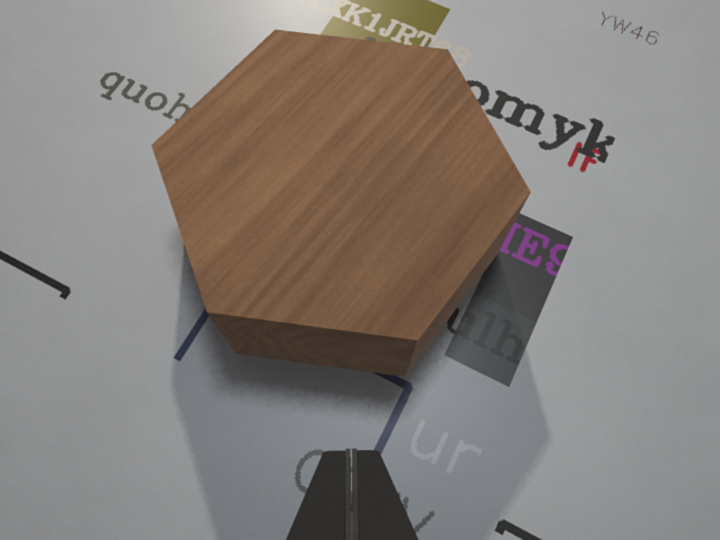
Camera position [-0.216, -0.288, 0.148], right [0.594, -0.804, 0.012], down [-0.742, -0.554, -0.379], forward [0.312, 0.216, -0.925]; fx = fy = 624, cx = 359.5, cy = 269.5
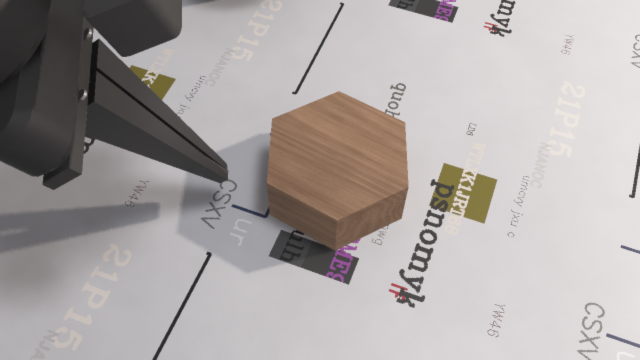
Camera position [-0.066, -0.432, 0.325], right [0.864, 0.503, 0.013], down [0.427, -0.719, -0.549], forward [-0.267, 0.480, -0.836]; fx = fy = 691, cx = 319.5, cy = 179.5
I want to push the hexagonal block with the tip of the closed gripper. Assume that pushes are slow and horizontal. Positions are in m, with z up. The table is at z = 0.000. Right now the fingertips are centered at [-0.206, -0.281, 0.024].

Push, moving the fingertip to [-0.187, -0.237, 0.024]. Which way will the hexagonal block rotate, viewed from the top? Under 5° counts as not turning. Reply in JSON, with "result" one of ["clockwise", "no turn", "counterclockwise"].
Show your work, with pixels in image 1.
The push goes from [351, 459] to [240, 257].
In image 1, it goes mostly up.
The center of mass is at [340, 203]. Projected to the push's height, it's at [339, 186].
The push's line passes left of the center of mass.
Pushing up, left of the center of mass, turns it clockwise.
Answer: {"result": "clockwise"}

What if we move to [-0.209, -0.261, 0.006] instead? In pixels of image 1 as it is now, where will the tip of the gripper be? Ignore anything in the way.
[269, 421]

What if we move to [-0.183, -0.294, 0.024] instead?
[472, 401]

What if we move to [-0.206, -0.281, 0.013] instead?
[351, 464]

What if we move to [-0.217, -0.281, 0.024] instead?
[316, 508]

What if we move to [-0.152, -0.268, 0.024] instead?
[450, 220]
